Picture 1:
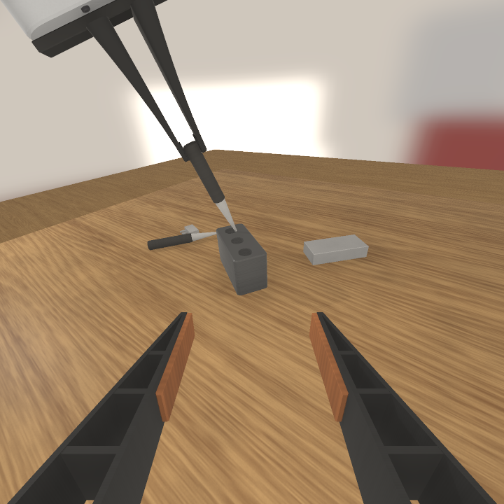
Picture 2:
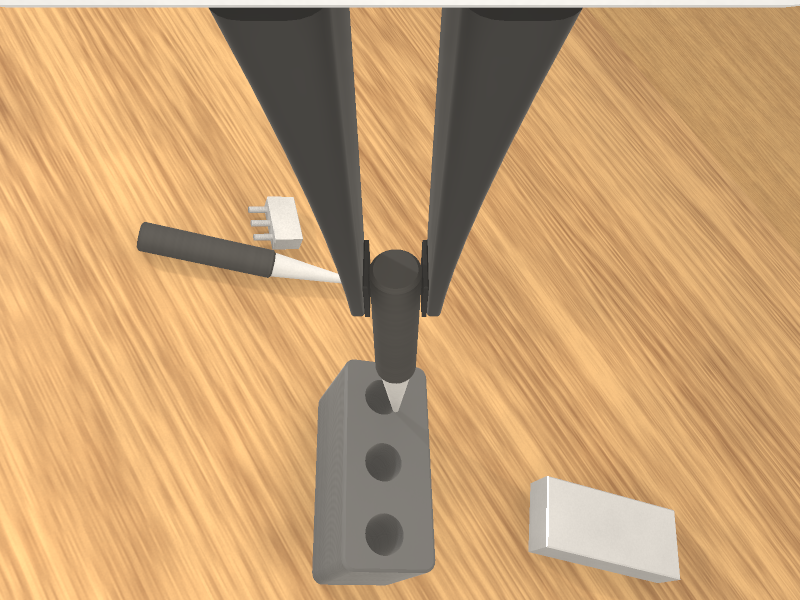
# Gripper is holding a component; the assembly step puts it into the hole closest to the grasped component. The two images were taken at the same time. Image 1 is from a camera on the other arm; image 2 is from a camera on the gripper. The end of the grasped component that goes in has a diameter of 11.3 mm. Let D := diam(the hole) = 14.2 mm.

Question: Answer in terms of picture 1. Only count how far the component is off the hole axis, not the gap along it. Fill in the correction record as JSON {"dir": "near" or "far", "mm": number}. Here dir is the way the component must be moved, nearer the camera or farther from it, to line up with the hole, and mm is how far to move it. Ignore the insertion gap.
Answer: {"dir": "far", "mm": 4}
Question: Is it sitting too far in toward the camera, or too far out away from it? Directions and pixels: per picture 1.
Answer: Too far in toward the camera
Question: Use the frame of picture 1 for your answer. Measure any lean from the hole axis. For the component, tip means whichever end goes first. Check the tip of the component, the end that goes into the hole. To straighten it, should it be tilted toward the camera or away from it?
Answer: Toward the camera
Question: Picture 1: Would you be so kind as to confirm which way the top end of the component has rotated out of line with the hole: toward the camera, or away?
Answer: Toward
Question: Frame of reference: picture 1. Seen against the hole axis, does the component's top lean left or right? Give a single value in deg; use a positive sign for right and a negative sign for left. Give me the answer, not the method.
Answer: -20
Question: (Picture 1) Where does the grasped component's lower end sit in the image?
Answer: (236, 230)
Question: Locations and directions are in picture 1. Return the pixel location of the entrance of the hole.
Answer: (230, 230)
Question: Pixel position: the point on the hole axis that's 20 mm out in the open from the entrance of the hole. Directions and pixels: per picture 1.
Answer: (229, 214)
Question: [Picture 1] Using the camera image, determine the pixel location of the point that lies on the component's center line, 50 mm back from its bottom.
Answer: (215, 193)
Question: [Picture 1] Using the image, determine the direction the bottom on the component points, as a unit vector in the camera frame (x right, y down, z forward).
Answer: [0.37, 0.72, 0.59]
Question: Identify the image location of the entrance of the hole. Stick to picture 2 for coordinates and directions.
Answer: (382, 396)
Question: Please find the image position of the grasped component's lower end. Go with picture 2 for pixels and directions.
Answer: (395, 409)
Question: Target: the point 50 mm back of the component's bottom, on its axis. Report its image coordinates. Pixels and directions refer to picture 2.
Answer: (395, 355)
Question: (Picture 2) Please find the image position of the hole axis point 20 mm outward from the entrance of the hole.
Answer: (400, 378)
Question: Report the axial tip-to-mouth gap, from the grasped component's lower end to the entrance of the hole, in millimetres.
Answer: 1 mm
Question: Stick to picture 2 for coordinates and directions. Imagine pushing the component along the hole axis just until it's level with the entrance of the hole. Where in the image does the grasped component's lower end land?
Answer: (394, 410)
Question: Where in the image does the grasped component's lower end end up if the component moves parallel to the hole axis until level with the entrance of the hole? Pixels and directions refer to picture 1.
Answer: (236, 231)
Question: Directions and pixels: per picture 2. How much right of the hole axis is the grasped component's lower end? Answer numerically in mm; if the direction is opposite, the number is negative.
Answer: 5
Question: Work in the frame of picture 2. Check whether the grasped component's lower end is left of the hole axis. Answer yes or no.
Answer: No
